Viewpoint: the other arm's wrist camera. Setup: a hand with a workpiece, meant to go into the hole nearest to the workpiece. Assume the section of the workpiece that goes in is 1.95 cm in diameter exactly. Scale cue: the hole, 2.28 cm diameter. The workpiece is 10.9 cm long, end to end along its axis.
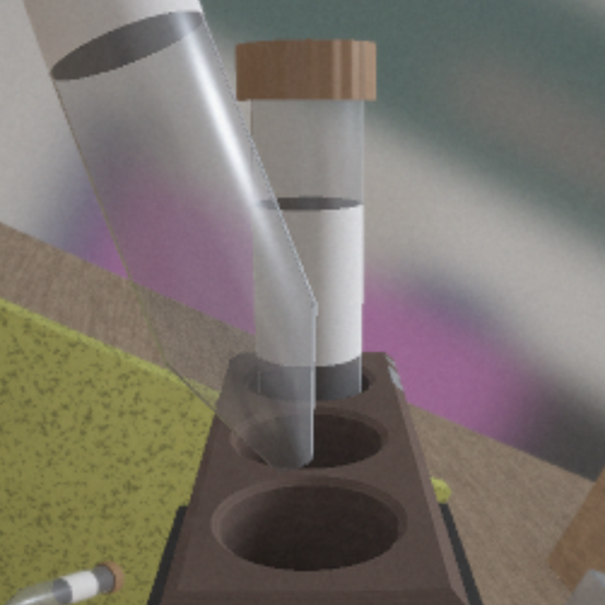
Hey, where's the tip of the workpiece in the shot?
[294, 463]
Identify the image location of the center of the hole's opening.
[309, 518]
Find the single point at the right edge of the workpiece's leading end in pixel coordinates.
[312, 456]
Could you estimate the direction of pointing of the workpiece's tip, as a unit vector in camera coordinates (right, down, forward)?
[0.36, 0.92, 0.16]
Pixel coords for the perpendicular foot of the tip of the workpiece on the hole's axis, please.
[308, 465]
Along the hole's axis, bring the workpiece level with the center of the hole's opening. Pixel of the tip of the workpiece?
[295, 516]
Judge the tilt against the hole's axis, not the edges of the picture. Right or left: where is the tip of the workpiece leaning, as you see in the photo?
right
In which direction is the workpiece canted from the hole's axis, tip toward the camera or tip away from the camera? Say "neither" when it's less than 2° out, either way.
toward
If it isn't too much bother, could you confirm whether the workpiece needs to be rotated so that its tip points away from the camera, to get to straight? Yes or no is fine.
Yes
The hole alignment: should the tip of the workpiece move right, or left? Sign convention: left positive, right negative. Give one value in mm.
-1.8
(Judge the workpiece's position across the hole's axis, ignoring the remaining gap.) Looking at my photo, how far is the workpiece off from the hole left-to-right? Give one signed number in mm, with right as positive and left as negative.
-1.8 mm
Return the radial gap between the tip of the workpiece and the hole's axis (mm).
1.9 mm
